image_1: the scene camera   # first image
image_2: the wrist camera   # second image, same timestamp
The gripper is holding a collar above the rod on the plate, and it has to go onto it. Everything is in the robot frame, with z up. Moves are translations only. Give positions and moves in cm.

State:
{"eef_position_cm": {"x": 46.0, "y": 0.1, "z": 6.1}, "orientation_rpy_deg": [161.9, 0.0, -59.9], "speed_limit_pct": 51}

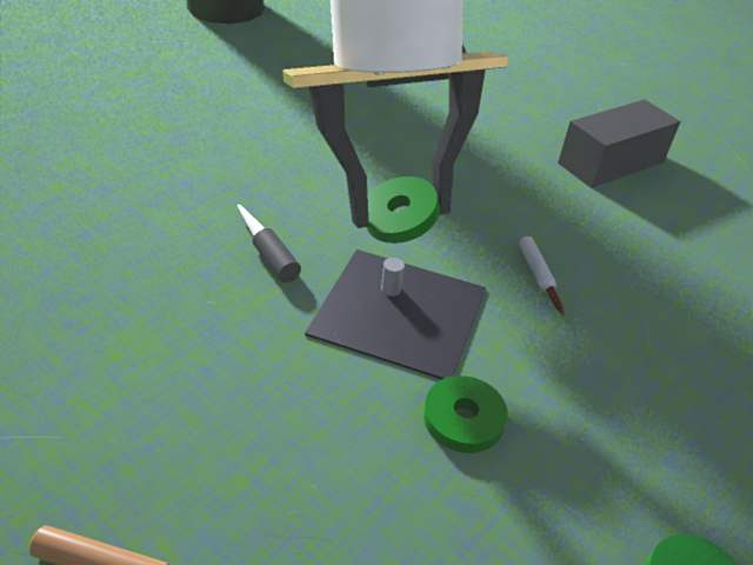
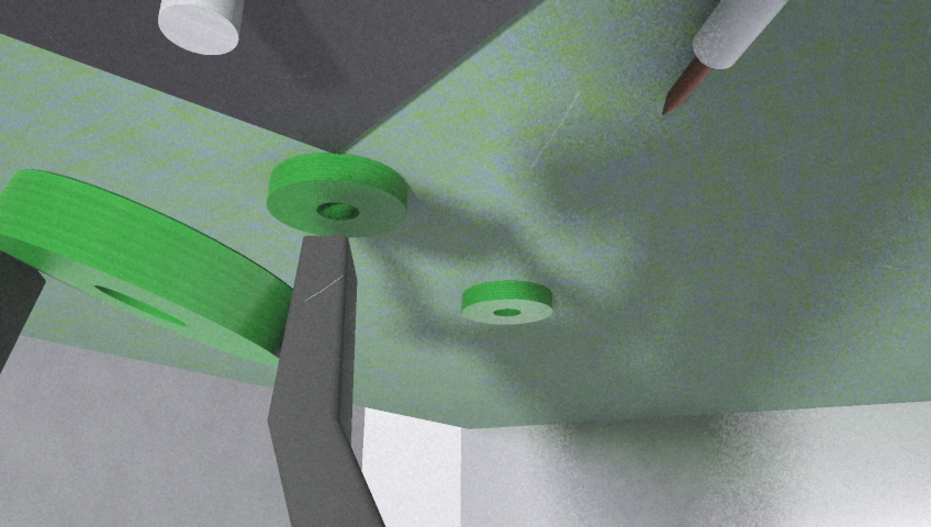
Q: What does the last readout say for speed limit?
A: 51%
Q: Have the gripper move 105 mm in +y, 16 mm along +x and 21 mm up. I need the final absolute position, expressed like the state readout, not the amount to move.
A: {"x": 47.6, "y": 10.6, "z": 8.2}
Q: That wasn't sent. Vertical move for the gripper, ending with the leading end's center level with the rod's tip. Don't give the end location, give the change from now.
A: {"x": 0.0, "y": 0.0, "z": -3.8}
